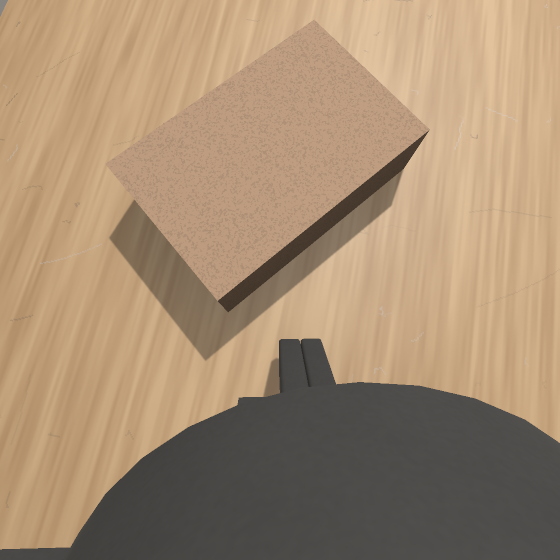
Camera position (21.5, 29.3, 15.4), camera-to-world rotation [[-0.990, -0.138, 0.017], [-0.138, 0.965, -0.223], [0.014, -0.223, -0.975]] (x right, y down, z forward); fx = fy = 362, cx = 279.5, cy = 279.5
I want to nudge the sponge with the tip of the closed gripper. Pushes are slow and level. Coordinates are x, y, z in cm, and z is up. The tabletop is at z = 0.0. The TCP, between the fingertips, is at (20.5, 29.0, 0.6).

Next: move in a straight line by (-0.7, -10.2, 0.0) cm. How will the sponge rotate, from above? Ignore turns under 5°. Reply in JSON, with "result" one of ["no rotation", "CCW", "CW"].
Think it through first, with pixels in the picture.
The push goes from (299, 357) to (343, 135).
In the picture, it goes mostly up.
The center of mass is at (270, 166). Projected to the push's height, it's at (271, 176).
The push's line passes right of the center of mass.
Pushing up, right of the center of mass, turns it counterclockwise.
Answer: {"result": "CCW"}
